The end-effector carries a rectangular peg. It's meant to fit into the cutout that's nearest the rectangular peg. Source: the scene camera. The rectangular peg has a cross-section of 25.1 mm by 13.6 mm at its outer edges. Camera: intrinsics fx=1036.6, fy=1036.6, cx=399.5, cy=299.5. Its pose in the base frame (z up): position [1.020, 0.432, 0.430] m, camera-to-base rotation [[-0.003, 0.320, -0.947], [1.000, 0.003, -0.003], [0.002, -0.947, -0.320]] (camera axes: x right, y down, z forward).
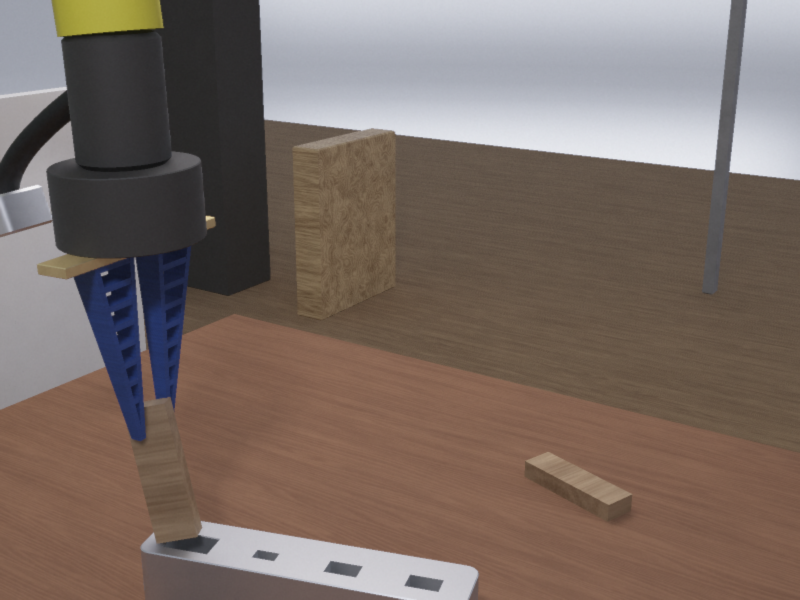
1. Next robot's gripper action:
Swing the rectangular peg's tail end 9° right and 10° toward the camera, pivoting on its lower end. Twist it 15° clockwise, as seen from its tail end. Move the rectangular peg 0.67 cm right and 0.37 cm toward the camera. Then slide it straight in.

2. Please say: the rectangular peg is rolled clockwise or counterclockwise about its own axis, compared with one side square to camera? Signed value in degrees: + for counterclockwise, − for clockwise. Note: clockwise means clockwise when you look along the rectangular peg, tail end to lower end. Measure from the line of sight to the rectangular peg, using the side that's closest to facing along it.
-19

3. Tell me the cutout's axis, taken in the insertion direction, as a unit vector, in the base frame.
[0.00, 0.00, -1.00]

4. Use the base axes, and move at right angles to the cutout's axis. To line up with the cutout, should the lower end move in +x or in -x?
+x

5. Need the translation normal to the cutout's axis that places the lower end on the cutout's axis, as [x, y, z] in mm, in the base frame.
[2.1, 7.4, 0.0]

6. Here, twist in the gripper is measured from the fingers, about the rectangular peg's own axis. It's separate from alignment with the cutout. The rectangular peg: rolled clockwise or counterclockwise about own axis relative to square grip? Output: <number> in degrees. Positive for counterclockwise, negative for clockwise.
28

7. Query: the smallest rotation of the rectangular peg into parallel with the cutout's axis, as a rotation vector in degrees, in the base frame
[-11, 8, 0]
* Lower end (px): (179, 535)
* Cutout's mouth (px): (191, 542)
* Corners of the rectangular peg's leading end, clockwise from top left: (162, 534), (202, 527), (197, 537), (156, 543)
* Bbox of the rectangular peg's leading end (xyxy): [156, 527, 202, 543]
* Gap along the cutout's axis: 0.34 cm
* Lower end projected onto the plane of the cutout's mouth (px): (180, 540)
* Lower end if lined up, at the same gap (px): (191, 537)
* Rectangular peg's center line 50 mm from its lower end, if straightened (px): (174, 461)
